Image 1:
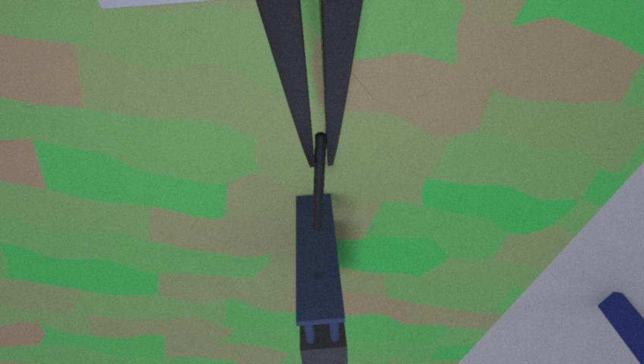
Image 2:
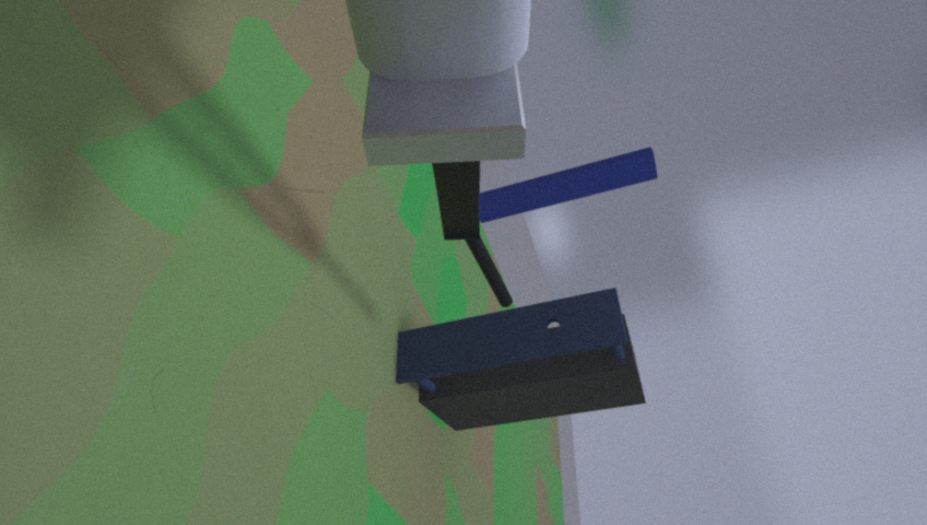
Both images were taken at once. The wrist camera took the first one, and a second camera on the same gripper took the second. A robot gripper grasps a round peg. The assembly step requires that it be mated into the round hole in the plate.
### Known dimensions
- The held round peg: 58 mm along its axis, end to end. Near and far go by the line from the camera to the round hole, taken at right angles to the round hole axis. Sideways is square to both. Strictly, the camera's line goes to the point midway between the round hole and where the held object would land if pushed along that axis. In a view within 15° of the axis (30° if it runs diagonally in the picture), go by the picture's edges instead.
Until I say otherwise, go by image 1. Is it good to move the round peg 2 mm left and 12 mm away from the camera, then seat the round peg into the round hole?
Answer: No. That move goes the wrong way. Swing the round peg's tail end 5° left, pivoting on its leading end. Shift the round peg 2 mm left and 12 mm toward the camera. Then slide it straight in.
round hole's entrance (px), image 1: (318, 275)
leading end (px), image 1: (317, 229)
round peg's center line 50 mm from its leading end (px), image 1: (320, 149)
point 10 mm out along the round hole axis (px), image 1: (317, 262)
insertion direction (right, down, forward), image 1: [0.06, 0.80, 0.60]
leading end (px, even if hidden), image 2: (506, 302)
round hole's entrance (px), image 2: (552, 324)
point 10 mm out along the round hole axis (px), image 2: (546, 313)
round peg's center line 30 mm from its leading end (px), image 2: (481, 254)
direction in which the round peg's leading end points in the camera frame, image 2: [0.35, 0.60, 0.72]
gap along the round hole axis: 22 mm
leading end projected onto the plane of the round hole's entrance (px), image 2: (522, 328)
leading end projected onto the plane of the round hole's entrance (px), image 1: (319, 257)
